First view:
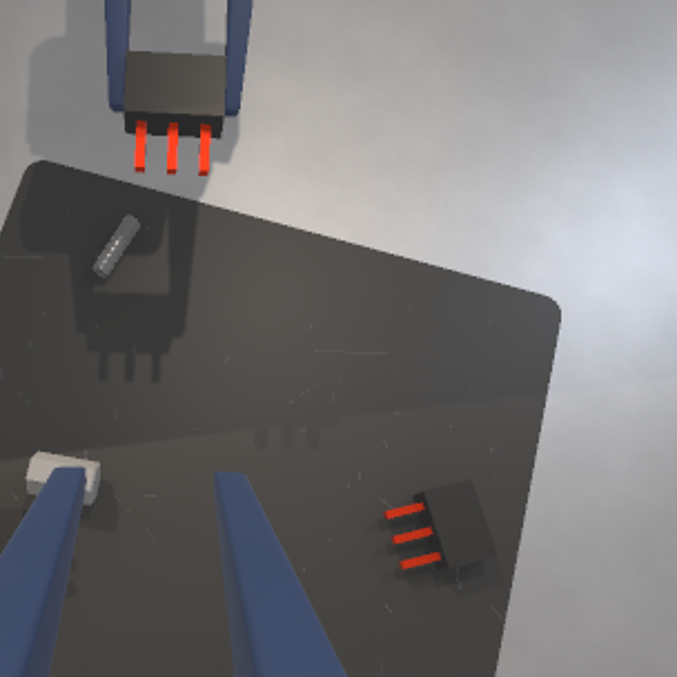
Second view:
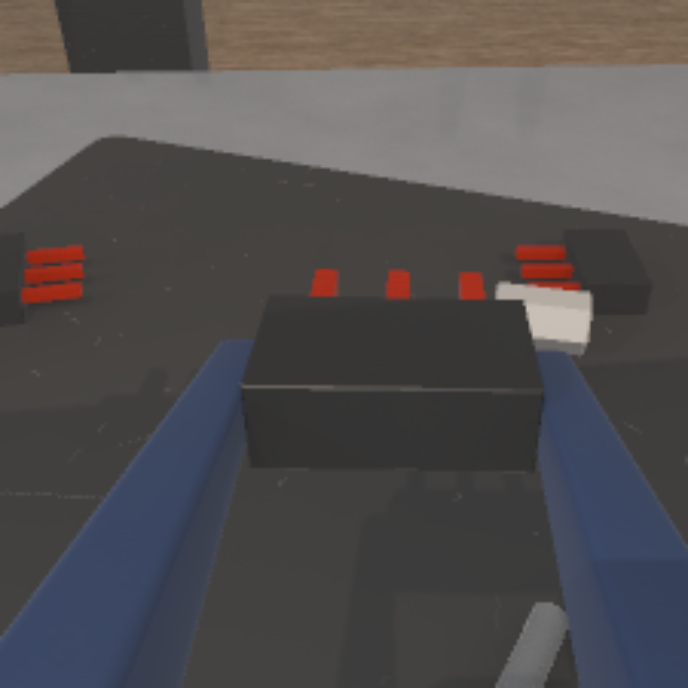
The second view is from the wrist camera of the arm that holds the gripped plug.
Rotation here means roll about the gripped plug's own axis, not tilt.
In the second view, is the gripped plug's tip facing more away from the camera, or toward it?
away
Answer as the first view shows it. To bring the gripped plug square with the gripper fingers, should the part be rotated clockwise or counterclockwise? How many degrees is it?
1° counterclockwise
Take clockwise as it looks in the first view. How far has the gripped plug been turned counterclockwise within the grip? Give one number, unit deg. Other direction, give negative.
-1
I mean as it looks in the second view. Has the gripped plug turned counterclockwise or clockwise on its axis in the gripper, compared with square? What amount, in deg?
1° counterclockwise
